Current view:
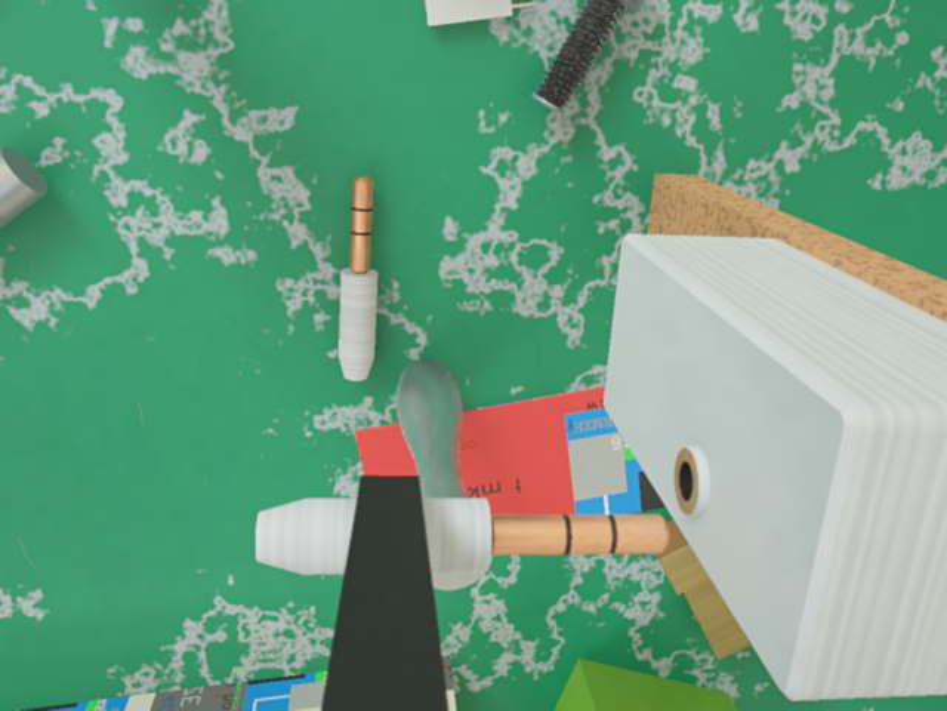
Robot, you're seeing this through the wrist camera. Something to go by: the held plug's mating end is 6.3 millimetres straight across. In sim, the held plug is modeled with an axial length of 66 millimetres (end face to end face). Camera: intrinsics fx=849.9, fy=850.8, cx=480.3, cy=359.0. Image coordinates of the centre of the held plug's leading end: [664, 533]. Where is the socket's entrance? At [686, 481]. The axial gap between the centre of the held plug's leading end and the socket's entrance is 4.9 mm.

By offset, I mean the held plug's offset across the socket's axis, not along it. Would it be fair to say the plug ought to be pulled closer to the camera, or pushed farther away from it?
pushed
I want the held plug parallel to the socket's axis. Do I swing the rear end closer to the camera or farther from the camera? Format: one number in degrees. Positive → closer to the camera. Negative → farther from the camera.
-0.7
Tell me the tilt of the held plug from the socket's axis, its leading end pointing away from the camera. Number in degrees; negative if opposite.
0.7
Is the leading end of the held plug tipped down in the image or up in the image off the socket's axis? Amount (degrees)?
0.4° down
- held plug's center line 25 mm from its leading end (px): [516, 534]
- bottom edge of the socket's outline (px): [687, 501]
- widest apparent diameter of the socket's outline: 40 px
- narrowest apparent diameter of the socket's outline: 15 px
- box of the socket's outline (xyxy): [678, 460, 693, 501]
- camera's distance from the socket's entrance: 15.1 cm
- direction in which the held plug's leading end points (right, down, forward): [0.99, 0.02, 0.14]
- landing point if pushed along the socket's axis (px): [692, 533]
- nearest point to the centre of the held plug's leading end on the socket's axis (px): [658, 481]
